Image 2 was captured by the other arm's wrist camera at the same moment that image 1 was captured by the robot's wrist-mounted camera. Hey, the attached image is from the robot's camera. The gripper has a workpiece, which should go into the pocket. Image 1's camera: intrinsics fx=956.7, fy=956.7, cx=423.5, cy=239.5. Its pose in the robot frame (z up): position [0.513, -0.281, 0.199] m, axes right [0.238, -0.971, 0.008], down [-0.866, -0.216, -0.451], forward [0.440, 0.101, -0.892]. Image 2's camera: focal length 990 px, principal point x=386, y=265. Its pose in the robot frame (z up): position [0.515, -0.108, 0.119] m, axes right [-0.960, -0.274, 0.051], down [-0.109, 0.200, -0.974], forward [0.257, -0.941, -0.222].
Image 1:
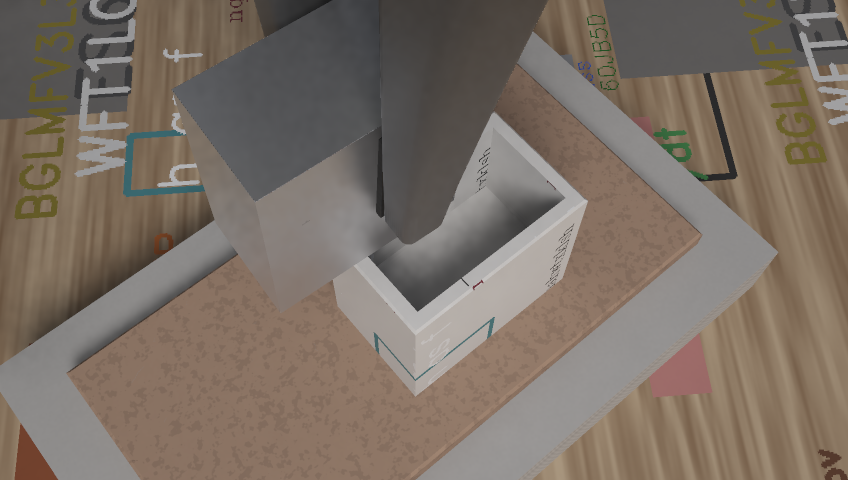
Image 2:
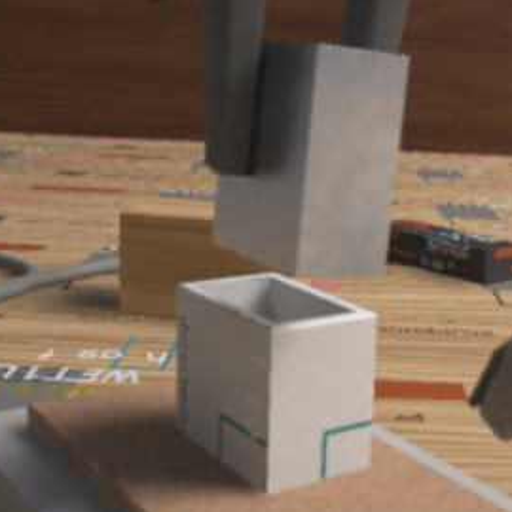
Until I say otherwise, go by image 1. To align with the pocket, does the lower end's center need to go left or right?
right
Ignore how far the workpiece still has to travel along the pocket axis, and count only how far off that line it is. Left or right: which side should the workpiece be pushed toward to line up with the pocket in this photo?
right
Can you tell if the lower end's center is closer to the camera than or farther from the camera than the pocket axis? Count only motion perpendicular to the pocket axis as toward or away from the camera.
closer
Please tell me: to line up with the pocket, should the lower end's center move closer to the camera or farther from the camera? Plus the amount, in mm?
5.0 mm farther
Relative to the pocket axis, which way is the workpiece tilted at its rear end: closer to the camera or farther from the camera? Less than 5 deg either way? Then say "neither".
neither
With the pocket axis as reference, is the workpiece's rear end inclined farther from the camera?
no
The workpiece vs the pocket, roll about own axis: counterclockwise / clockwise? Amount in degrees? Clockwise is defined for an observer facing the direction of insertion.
3 deg clockwise
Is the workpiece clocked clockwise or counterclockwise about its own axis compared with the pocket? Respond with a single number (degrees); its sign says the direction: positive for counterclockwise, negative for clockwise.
-3
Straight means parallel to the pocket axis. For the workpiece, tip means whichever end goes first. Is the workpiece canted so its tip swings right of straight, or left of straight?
Left
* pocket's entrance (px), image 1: x=457, y=215
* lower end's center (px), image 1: x=336, y=211
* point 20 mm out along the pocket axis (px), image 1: x=463, y=143
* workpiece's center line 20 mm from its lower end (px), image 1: x=332, y=140
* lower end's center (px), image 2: x=294, y=259
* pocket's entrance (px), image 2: x=273, y=298
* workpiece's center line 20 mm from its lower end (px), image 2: x=306, y=135
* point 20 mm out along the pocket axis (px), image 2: x=276, y=189
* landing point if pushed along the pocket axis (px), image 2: x=292, y=326
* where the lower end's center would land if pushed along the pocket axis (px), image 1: x=342, y=248
